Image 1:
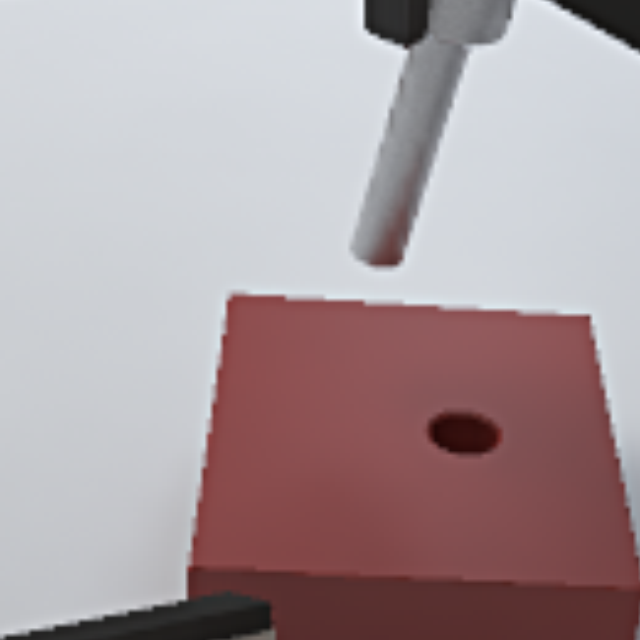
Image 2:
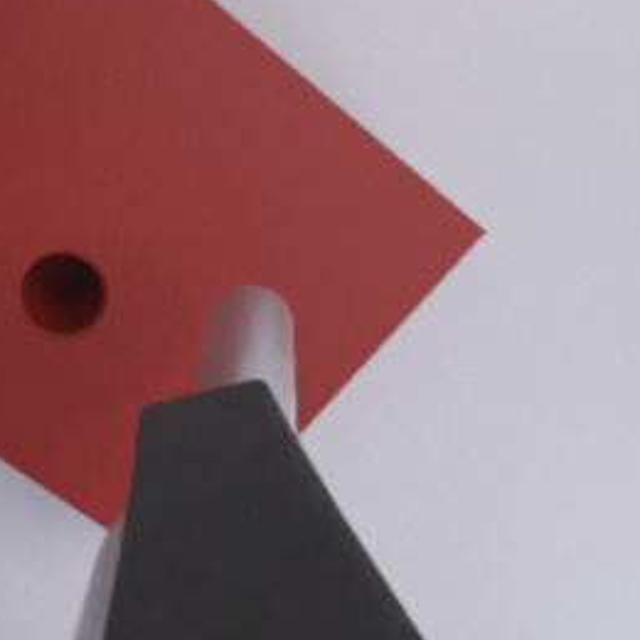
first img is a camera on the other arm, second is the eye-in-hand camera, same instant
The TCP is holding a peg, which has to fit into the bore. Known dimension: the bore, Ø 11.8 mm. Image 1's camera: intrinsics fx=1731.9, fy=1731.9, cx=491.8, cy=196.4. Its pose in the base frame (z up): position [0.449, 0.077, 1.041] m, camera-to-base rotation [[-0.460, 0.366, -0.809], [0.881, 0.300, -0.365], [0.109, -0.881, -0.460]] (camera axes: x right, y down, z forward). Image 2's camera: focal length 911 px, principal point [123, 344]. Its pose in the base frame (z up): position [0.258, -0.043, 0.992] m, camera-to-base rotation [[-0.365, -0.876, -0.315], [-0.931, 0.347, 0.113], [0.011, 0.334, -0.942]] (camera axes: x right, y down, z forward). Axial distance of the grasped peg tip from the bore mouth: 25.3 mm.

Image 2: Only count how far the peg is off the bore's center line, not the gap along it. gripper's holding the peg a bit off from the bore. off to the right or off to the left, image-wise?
to the right
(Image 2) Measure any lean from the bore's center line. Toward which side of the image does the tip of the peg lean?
Right
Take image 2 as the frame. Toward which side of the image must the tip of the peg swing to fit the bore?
Left
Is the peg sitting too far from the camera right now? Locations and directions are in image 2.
No
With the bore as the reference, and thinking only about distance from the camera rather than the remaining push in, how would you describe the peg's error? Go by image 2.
Closer to the camera than the target
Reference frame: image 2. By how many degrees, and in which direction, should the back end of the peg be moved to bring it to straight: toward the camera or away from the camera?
4°, toward the camera
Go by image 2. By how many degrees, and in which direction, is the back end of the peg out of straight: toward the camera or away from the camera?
4°, away from the camera
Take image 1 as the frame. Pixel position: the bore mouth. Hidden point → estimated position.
[464, 432]
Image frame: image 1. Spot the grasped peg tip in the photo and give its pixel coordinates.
[376, 252]
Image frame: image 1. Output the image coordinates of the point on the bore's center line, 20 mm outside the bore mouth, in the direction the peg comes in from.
[476, 333]
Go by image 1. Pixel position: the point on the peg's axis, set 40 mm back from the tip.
[438, 50]
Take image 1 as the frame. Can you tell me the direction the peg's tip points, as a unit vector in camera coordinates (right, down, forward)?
[-0.28, 0.82, 0.50]
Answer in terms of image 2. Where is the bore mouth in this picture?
[61, 295]
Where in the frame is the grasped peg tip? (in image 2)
[249, 324]
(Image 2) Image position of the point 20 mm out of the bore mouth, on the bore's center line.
[52, 343]
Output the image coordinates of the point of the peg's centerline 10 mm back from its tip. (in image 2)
[247, 363]
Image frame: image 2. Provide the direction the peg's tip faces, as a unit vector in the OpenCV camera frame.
[0.15, -0.41, 0.90]
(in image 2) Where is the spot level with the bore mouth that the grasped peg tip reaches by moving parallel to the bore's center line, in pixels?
[224, 267]
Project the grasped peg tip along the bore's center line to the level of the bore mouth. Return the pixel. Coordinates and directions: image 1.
[365, 375]
